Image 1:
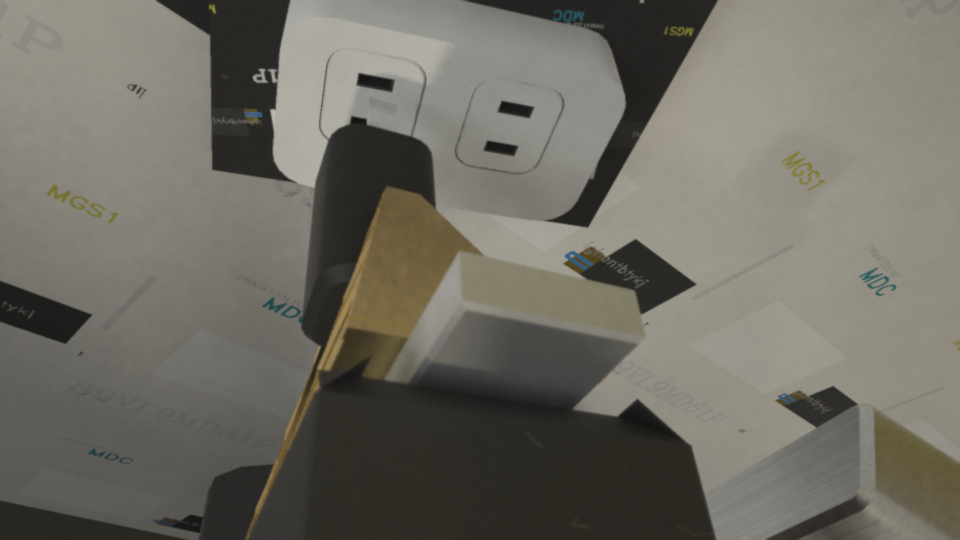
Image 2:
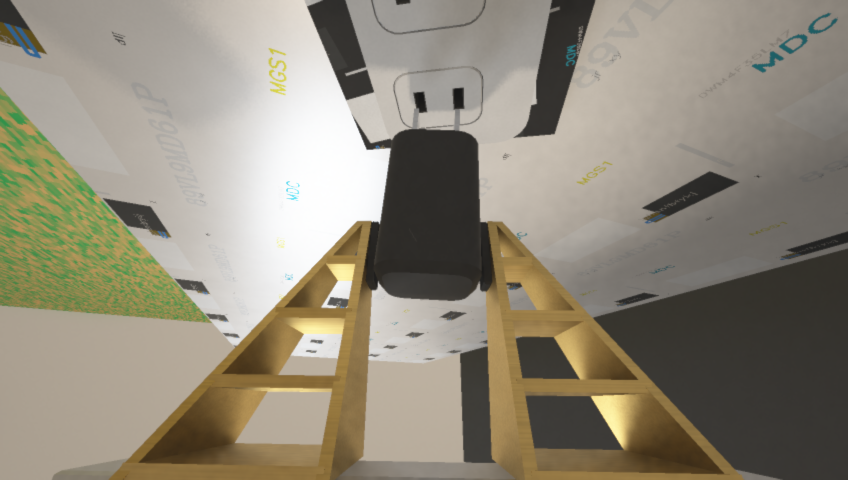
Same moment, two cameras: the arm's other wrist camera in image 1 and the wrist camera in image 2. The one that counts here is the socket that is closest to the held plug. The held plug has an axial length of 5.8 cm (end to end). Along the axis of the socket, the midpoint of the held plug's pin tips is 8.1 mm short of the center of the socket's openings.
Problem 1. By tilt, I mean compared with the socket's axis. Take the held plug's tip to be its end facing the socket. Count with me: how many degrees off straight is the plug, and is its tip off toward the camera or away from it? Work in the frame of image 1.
2 degrees, away from the camera.
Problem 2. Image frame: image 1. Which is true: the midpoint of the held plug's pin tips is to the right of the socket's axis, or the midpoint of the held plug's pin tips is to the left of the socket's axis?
Right
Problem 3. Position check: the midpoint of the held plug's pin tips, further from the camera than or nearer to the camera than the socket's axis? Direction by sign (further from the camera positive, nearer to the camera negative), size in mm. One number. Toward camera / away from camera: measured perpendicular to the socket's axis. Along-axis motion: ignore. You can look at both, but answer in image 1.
-0.7
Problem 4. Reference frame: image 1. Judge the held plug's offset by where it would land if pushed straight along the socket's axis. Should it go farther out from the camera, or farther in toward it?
Farther out from the camera, 0.7 mm.
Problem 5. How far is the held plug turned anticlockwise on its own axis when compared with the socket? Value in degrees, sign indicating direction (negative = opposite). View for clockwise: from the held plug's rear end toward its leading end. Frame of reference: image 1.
-7
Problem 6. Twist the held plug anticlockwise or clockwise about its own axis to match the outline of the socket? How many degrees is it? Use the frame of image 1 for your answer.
Anticlockwise, 7°
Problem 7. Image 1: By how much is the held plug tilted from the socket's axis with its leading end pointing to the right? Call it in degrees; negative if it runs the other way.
-1
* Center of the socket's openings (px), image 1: (371, 104)
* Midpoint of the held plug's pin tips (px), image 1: (374, 124)
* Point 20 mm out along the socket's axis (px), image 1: (367, 160)
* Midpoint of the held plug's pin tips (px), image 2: (436, 116)
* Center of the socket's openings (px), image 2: (439, 100)
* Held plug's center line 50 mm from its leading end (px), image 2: (428, 258)
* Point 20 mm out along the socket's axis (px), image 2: (439, 146)
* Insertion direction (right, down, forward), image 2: [0.01, -0.89, 0.45]
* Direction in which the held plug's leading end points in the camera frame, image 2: [0.06, -0.88, 0.47]
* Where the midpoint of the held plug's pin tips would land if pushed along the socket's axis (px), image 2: (436, 98)
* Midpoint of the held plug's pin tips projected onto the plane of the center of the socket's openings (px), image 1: (375, 102)
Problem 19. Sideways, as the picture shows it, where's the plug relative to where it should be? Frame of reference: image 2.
Too far left
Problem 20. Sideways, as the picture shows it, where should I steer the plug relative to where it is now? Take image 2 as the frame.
Further right
